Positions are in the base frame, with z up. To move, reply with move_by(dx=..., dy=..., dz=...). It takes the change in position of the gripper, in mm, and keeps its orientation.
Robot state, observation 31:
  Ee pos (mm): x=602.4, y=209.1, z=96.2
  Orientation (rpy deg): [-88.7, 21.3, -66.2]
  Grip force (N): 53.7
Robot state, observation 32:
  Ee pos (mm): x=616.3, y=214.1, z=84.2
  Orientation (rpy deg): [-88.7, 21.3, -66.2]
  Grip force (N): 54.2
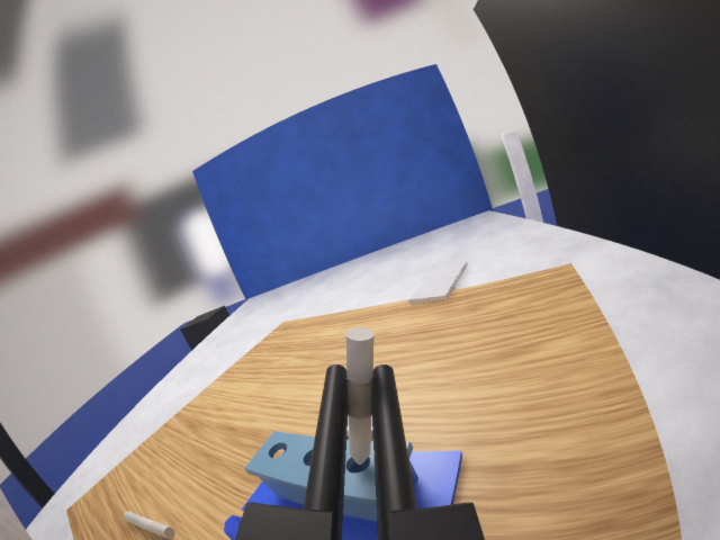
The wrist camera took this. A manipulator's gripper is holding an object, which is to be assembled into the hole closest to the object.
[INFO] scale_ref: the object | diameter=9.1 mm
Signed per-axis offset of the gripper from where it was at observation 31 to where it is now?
x=13.9, y=5.0, z=-12.0

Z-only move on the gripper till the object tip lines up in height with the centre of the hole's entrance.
move_by(dx=0.0, dy=0.0, dz=-0.6)

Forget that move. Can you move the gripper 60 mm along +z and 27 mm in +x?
move_by(dx=27.0, dy=0.0, dz=60.0)
